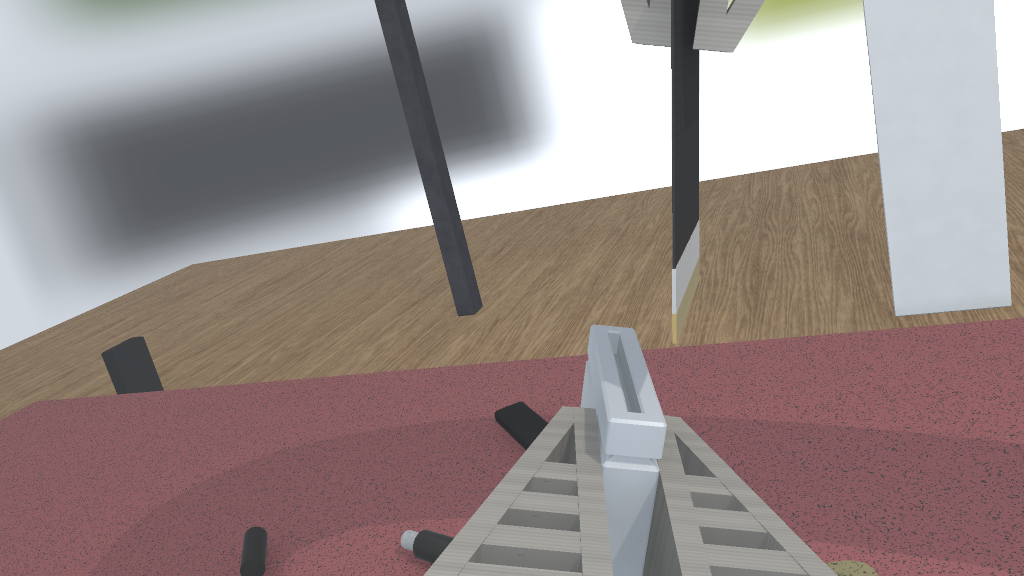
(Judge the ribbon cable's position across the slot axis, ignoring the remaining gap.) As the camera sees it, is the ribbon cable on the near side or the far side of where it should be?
the far side
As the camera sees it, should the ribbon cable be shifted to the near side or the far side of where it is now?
the near side
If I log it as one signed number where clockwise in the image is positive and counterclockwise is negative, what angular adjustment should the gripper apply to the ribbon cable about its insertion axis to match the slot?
-17°
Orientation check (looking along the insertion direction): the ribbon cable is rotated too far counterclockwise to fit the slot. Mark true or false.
False
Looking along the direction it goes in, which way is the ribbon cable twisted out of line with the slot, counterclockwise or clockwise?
It's twisted 17° clockwise out of line.
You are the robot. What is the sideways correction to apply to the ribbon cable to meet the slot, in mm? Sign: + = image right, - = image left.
-8 mm
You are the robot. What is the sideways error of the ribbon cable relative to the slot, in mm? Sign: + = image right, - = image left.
+8 mm
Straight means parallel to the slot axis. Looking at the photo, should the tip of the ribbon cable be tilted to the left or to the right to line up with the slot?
To the left.
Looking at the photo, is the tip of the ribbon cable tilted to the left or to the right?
To the right.
